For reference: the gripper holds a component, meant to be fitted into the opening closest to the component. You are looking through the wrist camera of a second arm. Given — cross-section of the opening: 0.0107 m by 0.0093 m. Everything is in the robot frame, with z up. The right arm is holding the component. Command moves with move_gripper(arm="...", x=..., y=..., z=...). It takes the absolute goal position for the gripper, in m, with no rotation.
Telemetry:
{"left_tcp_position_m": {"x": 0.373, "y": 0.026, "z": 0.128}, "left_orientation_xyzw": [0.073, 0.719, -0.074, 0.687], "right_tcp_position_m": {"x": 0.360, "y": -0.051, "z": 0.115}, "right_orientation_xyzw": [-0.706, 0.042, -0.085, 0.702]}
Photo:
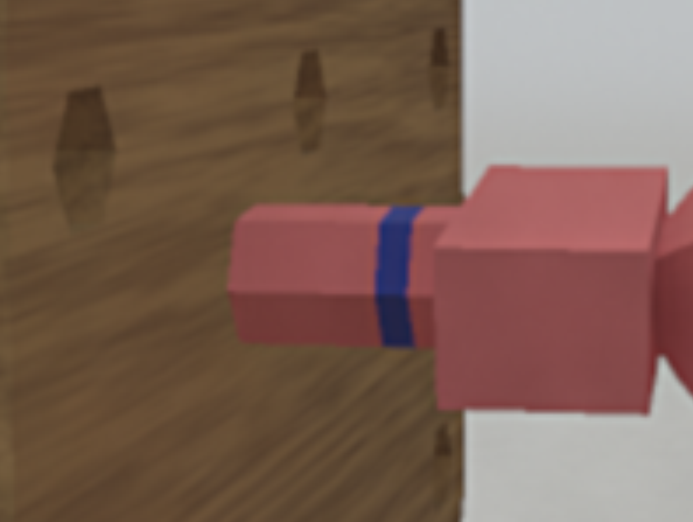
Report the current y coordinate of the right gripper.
-0.051
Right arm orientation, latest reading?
[-0.706, 0.042, -0.085, 0.702]
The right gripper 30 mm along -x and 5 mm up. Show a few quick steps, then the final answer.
Now at {"x": 0.360, "y": -0.051, "z": 0.115}
Move by {"x": -0.030, "y": 0.000, "z": 0.005}
x: 0.360 - 0.030 = 0.330
y: -0.051 + 0.000 = -0.051
z: 0.115 + 0.005 = 0.120
So: move_gripper(arm="right", x=0.330, y=-0.051, z=0.120)
